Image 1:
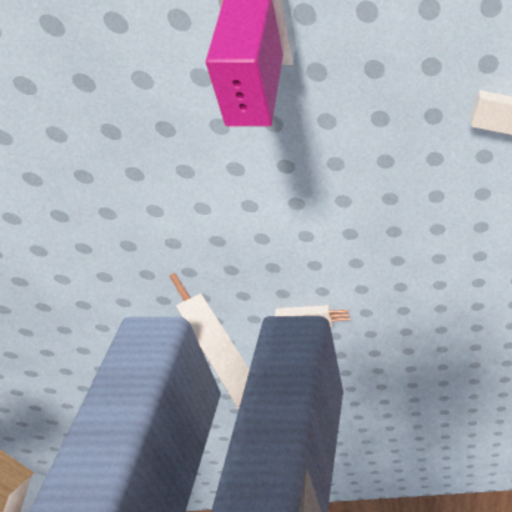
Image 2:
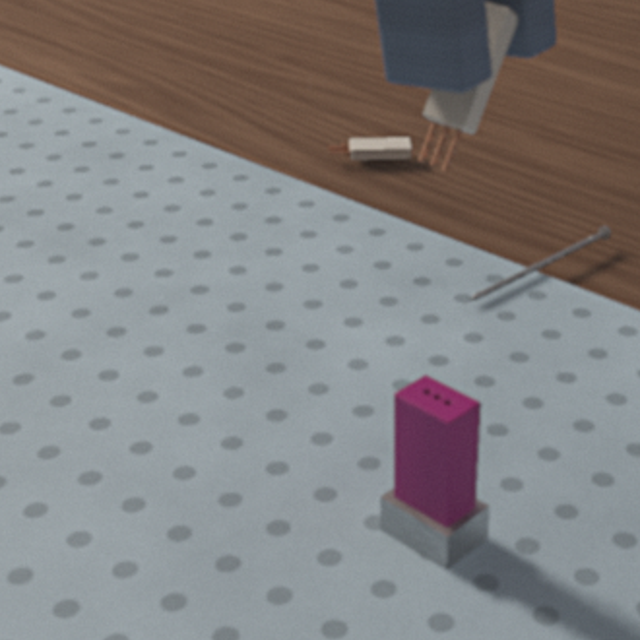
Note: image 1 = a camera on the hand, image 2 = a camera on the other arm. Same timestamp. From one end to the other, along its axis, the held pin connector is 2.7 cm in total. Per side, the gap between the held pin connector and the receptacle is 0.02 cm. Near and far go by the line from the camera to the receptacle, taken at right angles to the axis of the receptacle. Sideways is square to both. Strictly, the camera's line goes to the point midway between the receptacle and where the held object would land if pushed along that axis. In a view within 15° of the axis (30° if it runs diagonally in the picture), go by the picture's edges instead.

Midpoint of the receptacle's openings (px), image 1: (239, 95)
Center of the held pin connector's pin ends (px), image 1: (179, 286)
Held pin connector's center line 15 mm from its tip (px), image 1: (221, 355)
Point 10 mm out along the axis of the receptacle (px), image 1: (232, 128)
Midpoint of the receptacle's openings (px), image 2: (437, 397)
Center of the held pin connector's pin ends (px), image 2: (433, 166)
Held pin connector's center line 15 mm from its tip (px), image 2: (466, 77)
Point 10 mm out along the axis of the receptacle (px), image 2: (438, 352)
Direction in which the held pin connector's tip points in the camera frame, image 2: [-0.36, 0.92, 0.17]
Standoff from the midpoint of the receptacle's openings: 47.3 mm
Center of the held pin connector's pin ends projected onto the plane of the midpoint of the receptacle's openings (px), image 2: (428, 403)
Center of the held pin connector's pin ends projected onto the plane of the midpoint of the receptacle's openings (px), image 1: (225, 96)
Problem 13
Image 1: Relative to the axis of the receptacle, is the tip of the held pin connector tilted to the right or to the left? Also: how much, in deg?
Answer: 29° left
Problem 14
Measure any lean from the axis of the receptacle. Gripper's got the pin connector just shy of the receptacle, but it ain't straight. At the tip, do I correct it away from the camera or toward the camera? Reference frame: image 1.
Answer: Toward
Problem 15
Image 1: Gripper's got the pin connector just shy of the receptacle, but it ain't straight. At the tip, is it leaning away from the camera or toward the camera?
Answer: Away
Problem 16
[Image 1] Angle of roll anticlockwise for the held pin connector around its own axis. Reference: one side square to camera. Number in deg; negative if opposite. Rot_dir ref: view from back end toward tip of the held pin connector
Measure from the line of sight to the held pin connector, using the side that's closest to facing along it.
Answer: -2
